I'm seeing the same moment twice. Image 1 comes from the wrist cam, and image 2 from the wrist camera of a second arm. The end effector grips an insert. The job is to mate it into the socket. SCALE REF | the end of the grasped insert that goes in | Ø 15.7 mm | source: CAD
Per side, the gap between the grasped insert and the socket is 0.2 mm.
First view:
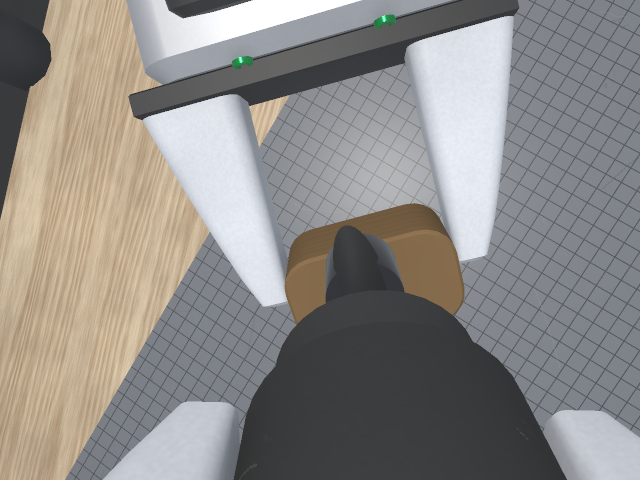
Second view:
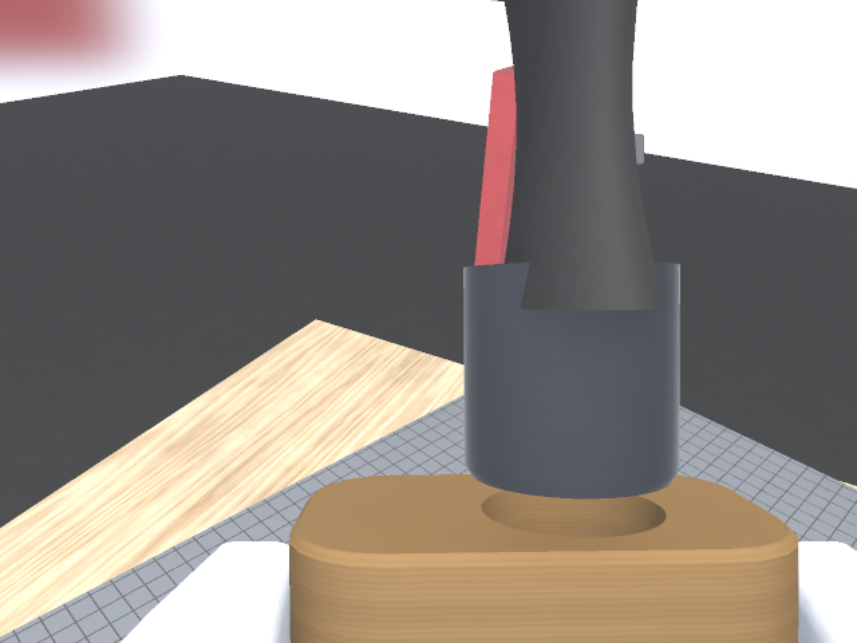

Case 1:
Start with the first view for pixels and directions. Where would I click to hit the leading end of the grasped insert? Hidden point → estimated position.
(360, 264)
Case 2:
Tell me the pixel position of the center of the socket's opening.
(360, 293)
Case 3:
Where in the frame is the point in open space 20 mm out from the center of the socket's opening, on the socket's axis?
(365, 339)
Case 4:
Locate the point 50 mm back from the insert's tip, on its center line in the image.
(382, 420)
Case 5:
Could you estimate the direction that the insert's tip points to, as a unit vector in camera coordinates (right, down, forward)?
[0.01, -0.39, 0.92]
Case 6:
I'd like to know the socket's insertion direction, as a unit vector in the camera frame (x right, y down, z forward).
[0.01, -0.39, 0.92]
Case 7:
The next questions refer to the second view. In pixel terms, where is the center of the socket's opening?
(571, 508)
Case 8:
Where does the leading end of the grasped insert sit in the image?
(568, 471)
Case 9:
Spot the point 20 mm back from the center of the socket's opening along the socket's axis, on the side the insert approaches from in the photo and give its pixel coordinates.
(571, 283)
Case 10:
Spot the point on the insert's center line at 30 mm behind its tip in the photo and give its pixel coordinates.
(568, 68)
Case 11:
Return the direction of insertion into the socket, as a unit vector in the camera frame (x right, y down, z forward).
[0.01, 1.00, 0.03]
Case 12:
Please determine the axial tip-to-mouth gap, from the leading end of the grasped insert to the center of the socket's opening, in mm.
5.7 mm
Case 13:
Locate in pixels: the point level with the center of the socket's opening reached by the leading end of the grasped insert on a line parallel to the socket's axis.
(569, 546)
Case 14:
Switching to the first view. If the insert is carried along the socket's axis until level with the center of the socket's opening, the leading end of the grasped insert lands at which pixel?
(358, 253)
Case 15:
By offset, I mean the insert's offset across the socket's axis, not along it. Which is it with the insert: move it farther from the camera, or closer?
Move it farther from the camera, 10.4 mm.
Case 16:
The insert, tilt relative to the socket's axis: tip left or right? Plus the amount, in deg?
0°
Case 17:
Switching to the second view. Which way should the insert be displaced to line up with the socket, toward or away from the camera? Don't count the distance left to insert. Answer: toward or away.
away
